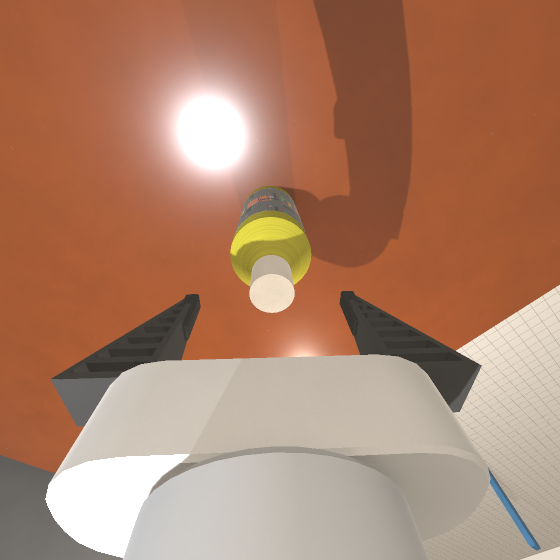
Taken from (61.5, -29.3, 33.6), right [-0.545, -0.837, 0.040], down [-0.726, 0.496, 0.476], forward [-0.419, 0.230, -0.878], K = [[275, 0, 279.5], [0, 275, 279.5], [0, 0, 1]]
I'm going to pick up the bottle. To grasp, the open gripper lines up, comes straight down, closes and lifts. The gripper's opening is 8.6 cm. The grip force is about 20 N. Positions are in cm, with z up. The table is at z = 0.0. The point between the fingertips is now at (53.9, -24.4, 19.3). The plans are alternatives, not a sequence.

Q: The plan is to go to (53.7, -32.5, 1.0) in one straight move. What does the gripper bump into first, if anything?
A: The bottle

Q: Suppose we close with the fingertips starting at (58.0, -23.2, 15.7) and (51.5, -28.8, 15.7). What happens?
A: It slips out as the fingers close.

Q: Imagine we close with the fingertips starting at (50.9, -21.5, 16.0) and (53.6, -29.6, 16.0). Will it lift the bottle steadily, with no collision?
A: No

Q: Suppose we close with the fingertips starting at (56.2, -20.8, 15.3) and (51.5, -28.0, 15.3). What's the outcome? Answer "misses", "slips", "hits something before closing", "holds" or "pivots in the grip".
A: holds

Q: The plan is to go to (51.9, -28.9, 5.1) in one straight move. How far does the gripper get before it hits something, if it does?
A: About 5.5 cm

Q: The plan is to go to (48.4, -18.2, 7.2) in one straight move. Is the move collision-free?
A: Yes
